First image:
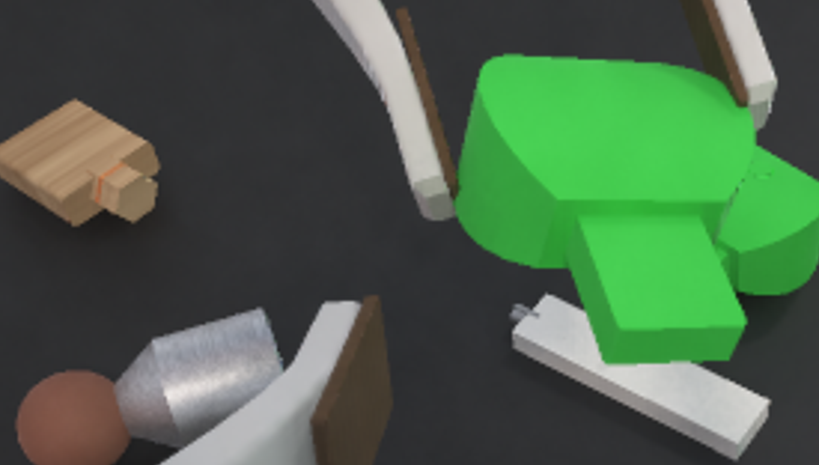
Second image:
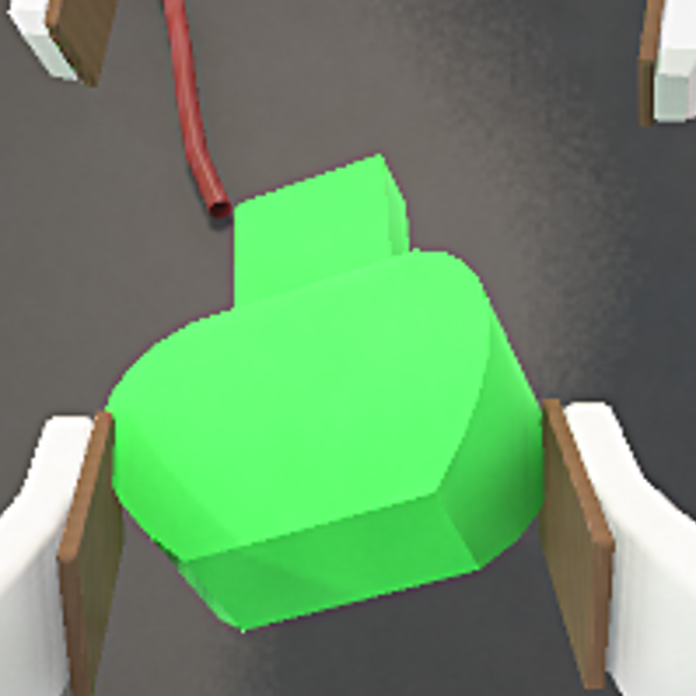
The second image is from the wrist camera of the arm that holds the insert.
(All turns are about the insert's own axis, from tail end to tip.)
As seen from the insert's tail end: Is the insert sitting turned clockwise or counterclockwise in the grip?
counterclockwise
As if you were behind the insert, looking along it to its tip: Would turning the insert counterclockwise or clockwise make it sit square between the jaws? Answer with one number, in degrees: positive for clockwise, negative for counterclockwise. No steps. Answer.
22
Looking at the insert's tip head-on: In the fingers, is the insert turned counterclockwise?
no
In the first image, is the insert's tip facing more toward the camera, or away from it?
toward
